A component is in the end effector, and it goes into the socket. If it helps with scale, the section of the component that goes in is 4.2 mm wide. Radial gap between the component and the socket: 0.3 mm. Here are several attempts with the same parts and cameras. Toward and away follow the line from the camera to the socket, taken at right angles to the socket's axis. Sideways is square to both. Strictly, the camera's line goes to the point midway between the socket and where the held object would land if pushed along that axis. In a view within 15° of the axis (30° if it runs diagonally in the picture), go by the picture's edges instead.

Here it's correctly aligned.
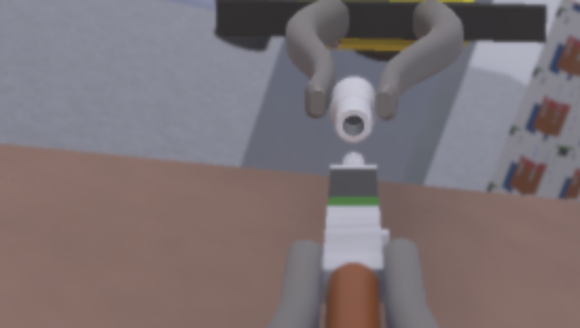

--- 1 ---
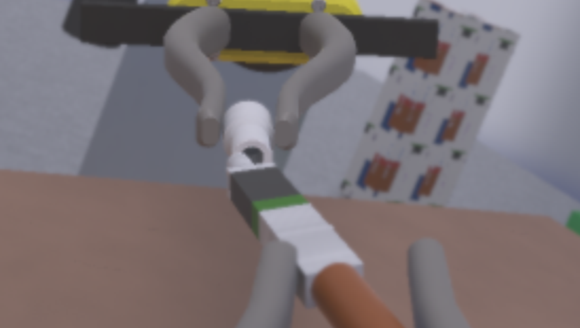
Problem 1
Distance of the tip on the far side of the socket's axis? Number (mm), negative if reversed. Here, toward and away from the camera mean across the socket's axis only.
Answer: -3.5
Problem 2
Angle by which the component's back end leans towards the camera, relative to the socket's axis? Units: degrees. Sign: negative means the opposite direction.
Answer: -2
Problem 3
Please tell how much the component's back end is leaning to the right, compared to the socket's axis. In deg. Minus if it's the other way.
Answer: 13
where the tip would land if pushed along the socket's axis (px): [236, 143]
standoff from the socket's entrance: 11.8 mm

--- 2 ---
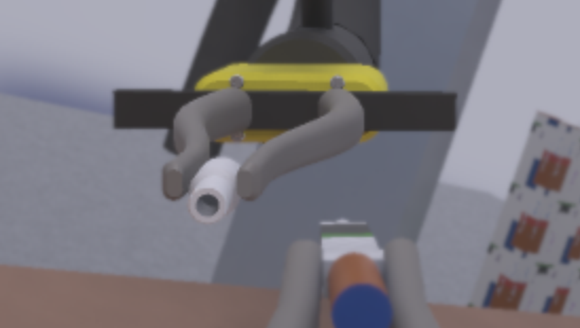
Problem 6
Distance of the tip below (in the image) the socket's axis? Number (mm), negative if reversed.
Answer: 2.2
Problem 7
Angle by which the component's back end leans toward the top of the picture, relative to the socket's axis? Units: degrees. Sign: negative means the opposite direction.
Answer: 8
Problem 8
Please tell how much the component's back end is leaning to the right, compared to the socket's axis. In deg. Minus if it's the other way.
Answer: 1
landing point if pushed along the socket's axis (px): [341, 212]
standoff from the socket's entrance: 13.4 mm

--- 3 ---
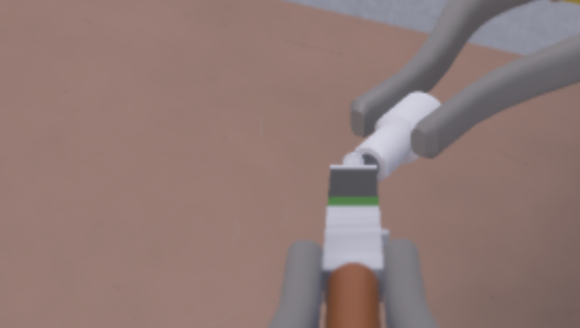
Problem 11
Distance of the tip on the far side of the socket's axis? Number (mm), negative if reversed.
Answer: 1.6
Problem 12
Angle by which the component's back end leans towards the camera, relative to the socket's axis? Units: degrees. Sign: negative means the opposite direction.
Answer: 31
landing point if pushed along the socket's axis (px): [356, 159]
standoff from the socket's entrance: 1.3 mm

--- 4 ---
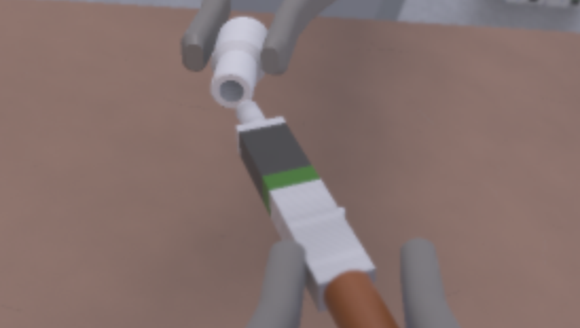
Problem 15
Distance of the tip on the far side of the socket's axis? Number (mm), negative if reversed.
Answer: -1.6
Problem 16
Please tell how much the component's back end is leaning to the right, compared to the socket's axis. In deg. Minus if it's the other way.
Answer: 21
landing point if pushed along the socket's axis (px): [251, 87]
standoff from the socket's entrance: 8.4 mm

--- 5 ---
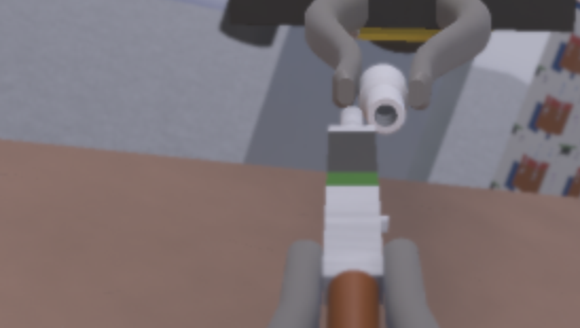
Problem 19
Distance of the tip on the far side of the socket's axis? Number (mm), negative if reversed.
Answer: -3.7
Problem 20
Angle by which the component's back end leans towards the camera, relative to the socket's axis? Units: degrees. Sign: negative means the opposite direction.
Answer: -12
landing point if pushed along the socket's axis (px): [351, 99]
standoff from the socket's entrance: 11.4 mm

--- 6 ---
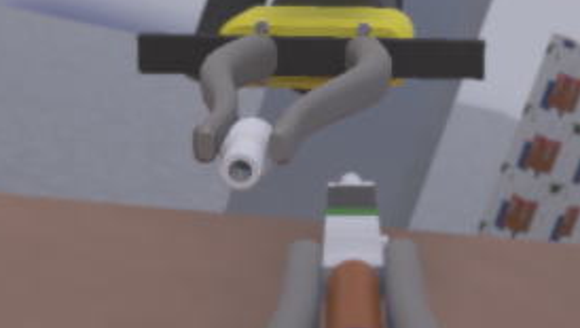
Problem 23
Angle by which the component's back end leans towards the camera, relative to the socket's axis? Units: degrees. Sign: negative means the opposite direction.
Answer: 3
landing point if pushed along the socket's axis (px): [350, 168]
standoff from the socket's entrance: 9.7 mm

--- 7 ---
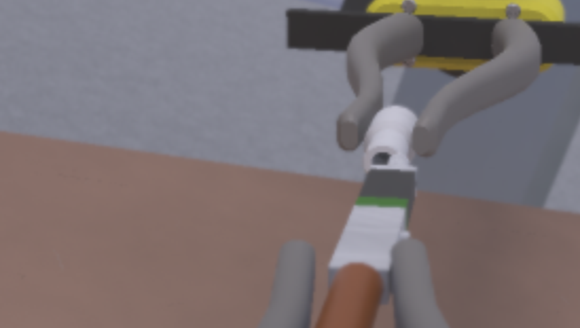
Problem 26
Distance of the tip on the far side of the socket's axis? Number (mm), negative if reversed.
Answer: -1.9
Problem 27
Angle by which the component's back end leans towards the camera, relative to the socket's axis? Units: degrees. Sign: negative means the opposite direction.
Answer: 0
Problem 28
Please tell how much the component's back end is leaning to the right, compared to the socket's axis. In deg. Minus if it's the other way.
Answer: 0
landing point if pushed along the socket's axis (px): [400, 159]
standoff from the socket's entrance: 2.4 mm
